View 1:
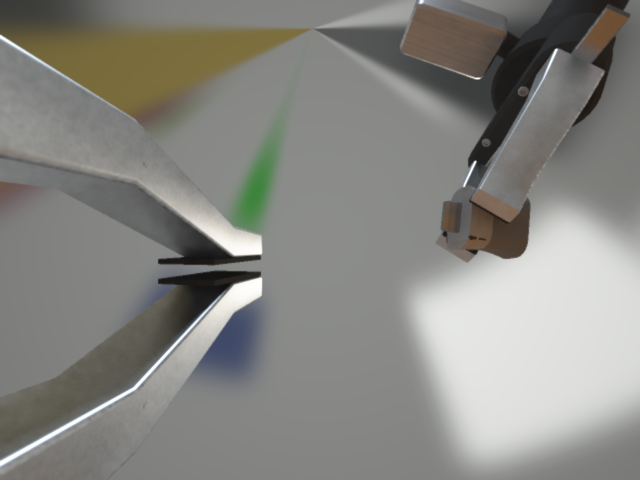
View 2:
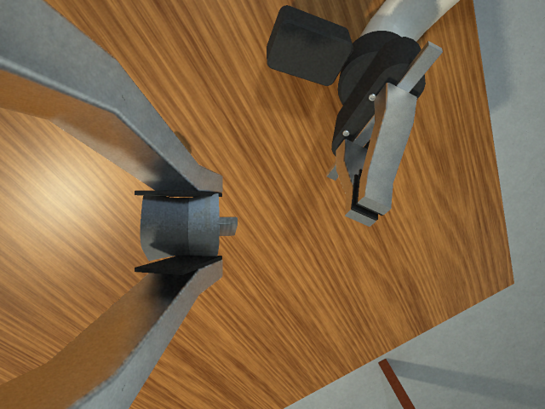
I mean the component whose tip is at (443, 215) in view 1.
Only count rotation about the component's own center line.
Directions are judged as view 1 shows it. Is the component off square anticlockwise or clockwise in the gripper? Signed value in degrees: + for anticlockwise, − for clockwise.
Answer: -25
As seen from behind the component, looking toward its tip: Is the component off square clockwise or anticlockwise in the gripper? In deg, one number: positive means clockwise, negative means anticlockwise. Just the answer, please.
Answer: -25
